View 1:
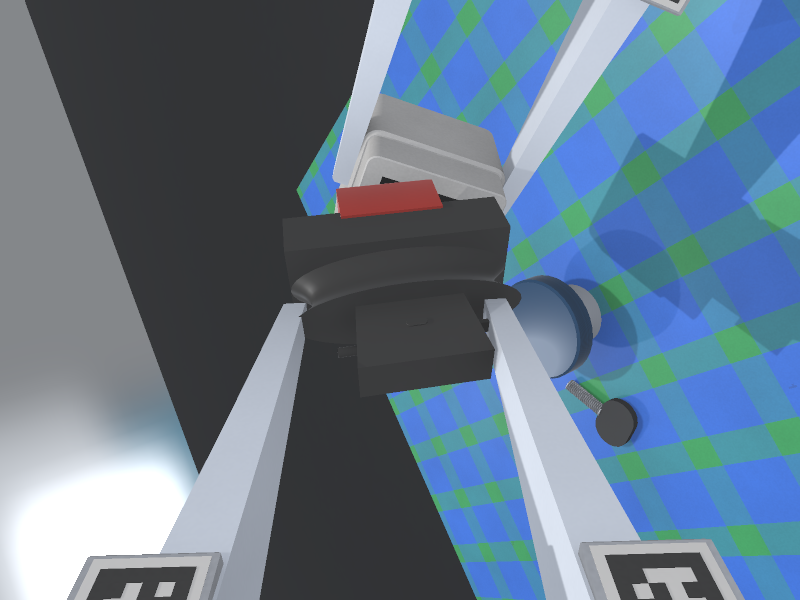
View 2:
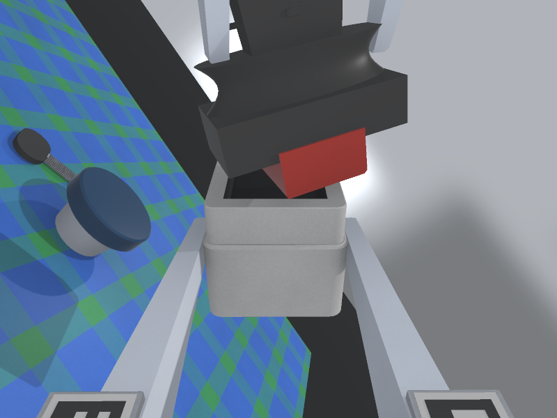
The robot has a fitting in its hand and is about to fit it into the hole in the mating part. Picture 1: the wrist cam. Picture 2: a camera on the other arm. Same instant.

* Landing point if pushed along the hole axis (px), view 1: (385, 214)

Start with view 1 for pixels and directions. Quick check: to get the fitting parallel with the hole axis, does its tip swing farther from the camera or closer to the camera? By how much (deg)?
Farther, 1.4°
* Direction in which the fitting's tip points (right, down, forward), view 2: [0.16, 0.84, 0.52]
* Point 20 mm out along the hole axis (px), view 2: (275, 120)
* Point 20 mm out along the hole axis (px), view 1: (417, 275)
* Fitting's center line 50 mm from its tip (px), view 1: (417, 338)
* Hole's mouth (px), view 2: (275, 176)
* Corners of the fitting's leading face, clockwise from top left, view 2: (261, 167), (327, 147), (364, 173), (288, 199)

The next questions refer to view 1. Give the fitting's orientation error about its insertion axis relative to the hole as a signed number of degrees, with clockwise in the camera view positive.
-20.2°

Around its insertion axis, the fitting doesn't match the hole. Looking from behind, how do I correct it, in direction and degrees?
Clockwise by 20.2°

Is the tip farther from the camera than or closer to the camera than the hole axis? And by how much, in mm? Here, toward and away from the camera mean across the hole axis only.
Closer, 8.3 mm
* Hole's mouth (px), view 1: (415, 236)
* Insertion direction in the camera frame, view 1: [-0.01, -0.65, 0.76]

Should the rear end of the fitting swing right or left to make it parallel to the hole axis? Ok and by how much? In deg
Left, 9.6°

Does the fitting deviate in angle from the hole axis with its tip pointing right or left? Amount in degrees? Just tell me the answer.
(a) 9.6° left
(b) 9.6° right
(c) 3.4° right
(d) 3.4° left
a

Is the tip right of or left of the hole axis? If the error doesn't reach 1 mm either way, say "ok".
Left
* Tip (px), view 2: (310, 170)
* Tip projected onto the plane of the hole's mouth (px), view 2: (309, 182)
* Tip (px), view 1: (384, 221)

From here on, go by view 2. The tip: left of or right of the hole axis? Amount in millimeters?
Right, 11.8 mm
